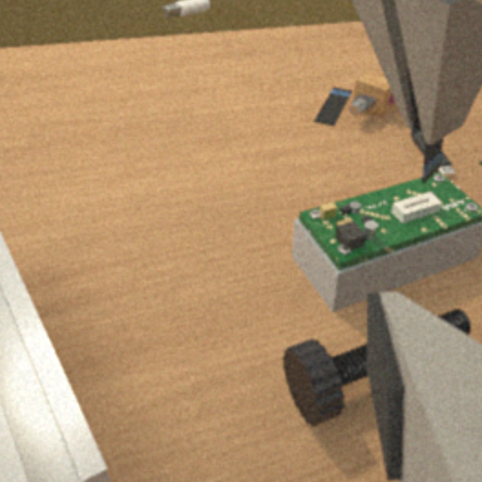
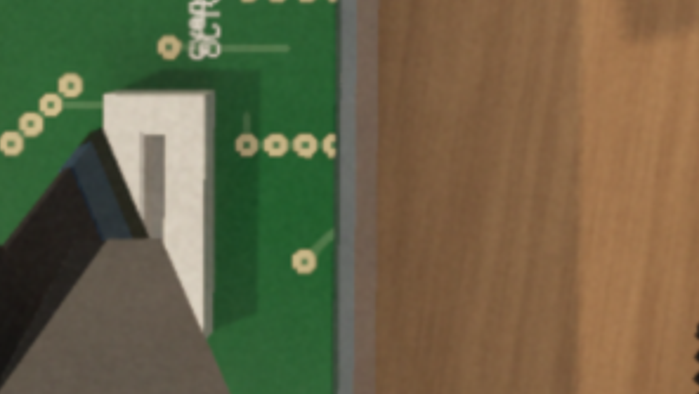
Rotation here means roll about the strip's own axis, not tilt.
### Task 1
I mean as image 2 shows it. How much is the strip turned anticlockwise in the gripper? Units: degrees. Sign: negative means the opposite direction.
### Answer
18
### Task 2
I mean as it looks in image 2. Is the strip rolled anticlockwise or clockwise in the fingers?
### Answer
Anticlockwise
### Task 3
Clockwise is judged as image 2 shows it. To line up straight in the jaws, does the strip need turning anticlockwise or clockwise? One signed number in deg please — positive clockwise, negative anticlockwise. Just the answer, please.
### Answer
18
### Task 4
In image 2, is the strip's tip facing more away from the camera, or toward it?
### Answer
Away
